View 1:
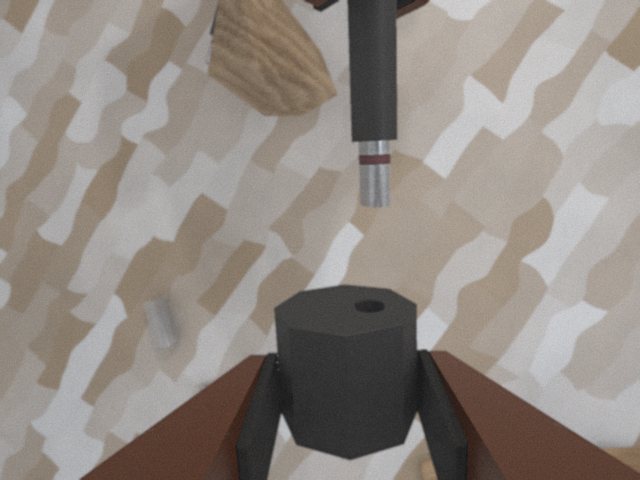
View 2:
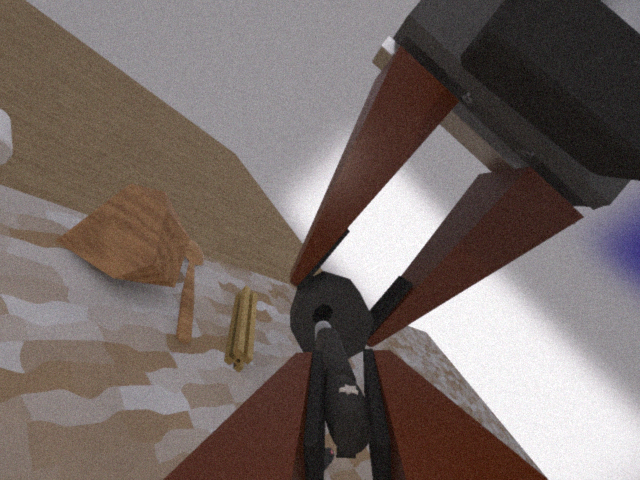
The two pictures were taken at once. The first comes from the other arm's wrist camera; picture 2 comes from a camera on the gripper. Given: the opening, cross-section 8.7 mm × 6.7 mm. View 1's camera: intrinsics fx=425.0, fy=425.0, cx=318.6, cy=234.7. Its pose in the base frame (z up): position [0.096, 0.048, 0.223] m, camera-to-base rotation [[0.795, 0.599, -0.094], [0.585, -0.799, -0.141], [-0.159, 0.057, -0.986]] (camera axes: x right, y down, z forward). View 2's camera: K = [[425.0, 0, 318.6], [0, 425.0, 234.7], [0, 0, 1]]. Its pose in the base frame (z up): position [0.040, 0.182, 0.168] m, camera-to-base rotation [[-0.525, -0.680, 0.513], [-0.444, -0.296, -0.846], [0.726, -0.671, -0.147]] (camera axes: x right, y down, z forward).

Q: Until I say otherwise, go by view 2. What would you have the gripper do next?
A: Twist the held part 37° clockwise, as seen from its back end. Shift the held part 1 mm right and 1 mm to the far side. Then push it straight in.
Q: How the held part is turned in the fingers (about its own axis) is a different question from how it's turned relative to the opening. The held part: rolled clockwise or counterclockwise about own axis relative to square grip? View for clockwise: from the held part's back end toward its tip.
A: clockwise
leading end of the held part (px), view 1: [375, 205]
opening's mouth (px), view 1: [369, 305]
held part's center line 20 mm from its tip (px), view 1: [373, 114]
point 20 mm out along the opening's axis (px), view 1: [367, 223]
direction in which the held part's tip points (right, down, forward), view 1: [0.05, 0.98, 0.20]
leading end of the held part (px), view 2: [322, 331]
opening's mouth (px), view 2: [322, 314]
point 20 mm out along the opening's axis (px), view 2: [326, 330]
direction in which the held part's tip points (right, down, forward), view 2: [-0.08, -0.08, 0.99]
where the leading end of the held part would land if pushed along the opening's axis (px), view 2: [318, 312]
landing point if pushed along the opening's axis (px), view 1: [377, 304]
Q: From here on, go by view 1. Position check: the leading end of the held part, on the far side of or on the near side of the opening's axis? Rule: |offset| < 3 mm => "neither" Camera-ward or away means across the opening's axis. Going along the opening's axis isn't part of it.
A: neither
